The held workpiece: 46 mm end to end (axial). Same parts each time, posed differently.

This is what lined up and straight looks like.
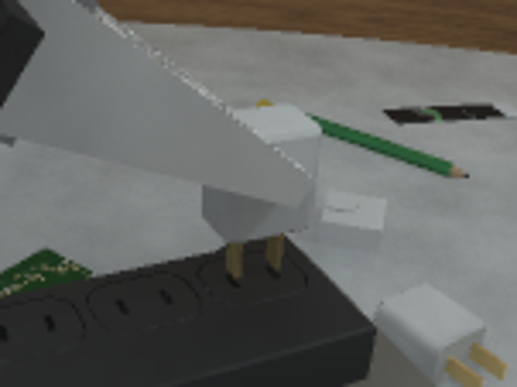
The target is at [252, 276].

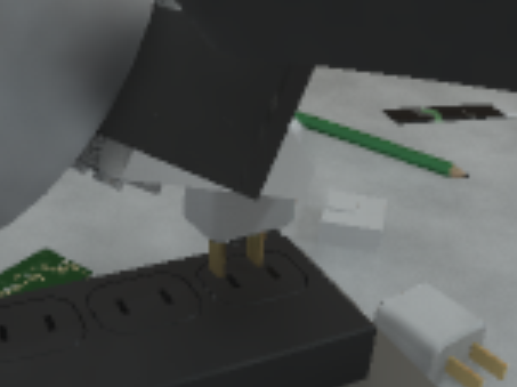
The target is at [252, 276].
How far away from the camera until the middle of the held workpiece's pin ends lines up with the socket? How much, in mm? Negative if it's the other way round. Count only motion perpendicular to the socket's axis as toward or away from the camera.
-1
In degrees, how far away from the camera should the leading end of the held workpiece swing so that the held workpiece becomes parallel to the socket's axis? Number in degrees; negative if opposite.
0
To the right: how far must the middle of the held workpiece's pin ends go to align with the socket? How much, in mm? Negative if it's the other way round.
+5
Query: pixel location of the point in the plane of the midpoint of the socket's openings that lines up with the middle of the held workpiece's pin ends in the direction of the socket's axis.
[234, 273]
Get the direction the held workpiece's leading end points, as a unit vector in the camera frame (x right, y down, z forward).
[-0.07, 0.86, 0.51]

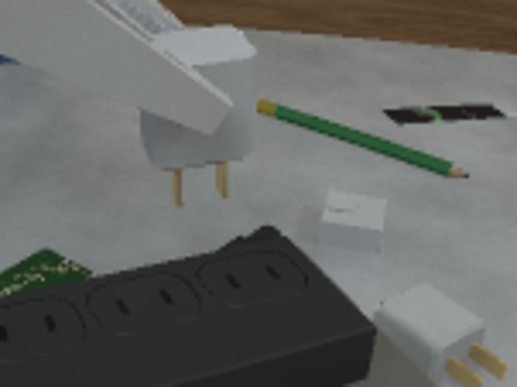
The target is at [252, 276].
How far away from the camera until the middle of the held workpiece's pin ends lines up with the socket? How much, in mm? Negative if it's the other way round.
-2
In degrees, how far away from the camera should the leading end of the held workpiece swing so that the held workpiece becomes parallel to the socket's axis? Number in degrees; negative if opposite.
-5
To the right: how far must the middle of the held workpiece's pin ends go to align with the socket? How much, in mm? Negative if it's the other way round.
+16
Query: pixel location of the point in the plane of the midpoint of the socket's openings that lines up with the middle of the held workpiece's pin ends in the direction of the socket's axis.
[196, 270]
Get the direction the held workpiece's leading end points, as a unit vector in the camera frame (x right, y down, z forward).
[-0.01, 0.80, 0.59]

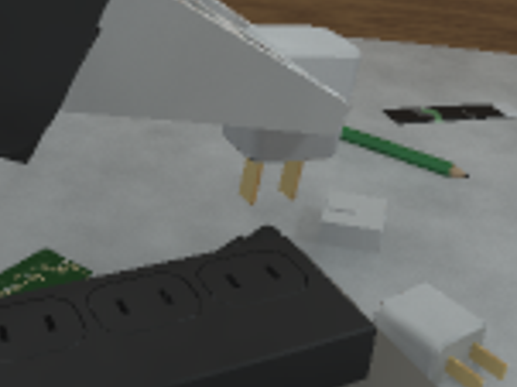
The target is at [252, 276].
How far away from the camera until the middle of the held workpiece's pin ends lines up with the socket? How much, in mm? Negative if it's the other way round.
+1
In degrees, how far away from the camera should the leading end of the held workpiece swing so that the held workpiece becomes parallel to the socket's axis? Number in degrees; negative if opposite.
+1
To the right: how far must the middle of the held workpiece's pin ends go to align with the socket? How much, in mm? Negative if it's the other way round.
-2
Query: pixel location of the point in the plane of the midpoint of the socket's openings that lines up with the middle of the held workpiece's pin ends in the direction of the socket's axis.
[259, 278]
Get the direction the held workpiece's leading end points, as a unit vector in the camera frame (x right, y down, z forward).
[-0.19, 0.85, 0.50]

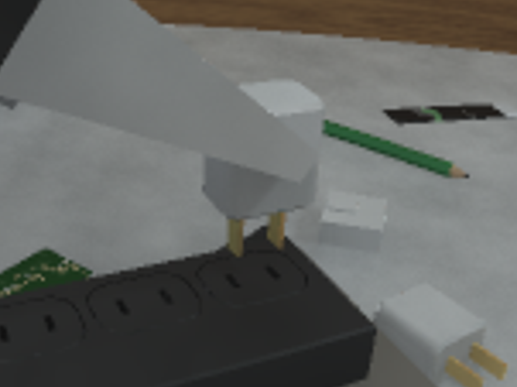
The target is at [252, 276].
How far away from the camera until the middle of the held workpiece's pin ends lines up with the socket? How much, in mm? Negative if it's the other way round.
0
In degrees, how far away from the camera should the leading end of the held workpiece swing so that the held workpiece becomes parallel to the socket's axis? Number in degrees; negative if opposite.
0
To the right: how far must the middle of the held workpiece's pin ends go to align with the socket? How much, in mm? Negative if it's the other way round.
0
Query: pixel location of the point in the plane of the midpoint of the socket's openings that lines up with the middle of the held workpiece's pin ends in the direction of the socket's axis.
[252, 276]
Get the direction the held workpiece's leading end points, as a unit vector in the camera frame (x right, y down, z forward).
[-0.07, 0.85, 0.52]
